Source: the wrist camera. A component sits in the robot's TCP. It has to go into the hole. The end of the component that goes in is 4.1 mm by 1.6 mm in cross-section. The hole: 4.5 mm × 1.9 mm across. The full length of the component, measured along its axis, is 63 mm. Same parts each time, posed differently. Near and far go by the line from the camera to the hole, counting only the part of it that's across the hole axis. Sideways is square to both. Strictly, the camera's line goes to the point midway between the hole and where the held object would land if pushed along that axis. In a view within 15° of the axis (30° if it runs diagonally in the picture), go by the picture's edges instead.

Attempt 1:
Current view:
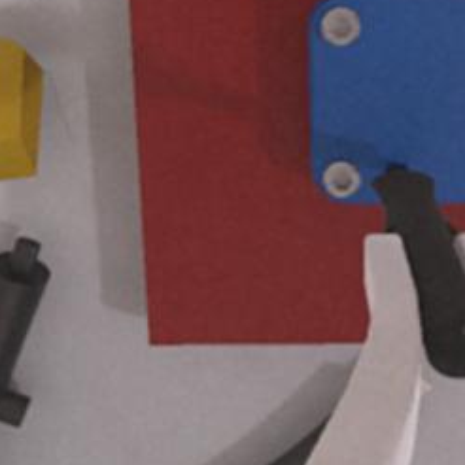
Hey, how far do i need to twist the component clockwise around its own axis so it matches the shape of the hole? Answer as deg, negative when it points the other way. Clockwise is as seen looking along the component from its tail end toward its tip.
0

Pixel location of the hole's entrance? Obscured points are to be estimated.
(397,168)

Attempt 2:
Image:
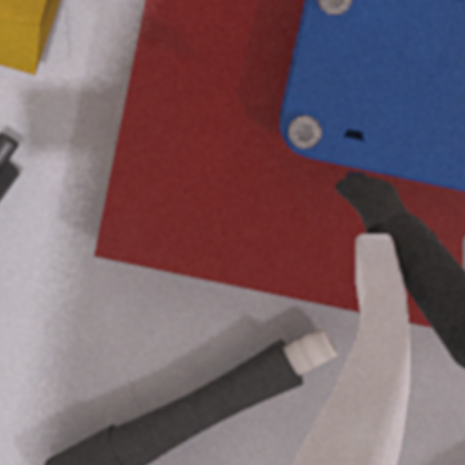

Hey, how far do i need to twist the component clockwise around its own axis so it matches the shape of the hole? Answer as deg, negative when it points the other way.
3

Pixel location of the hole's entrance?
(354,134)

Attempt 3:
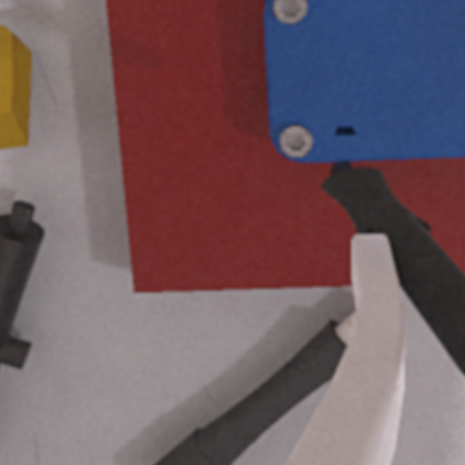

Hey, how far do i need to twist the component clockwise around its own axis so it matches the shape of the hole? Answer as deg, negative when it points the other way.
3

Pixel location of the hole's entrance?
(345,130)

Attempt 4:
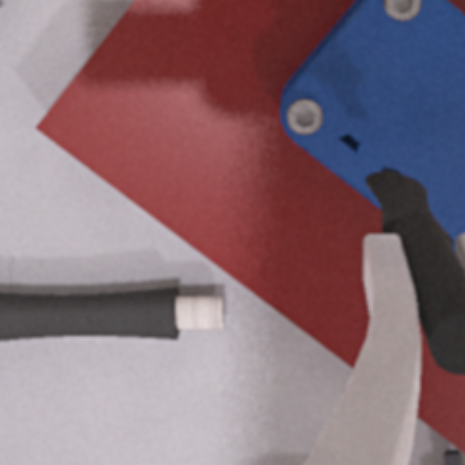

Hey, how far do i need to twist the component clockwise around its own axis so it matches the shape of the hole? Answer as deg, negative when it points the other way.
24

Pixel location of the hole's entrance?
(350,142)

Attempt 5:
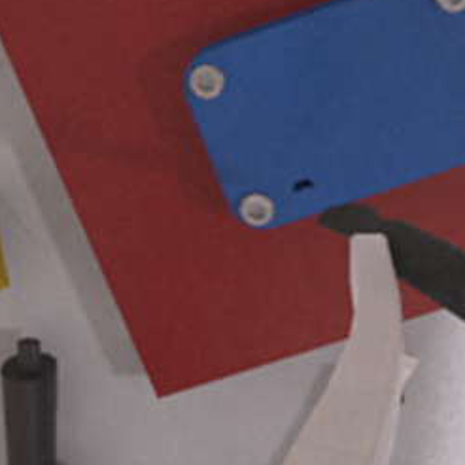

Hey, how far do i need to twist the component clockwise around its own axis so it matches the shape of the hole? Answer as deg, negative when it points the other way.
-19

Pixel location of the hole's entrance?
(302,185)

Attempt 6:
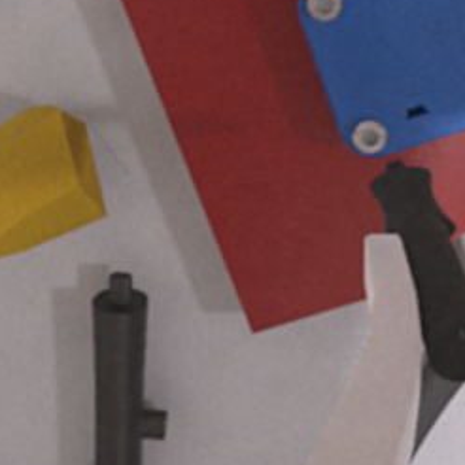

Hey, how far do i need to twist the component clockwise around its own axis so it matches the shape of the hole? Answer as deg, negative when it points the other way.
-4

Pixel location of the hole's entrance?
(416,112)

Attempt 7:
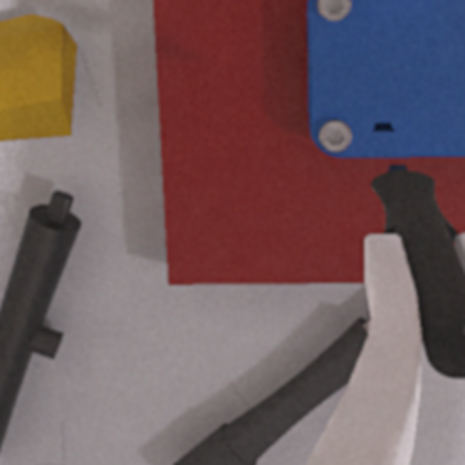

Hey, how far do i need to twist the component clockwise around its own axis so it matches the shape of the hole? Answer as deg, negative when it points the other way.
0

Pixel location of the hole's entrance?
(383,127)
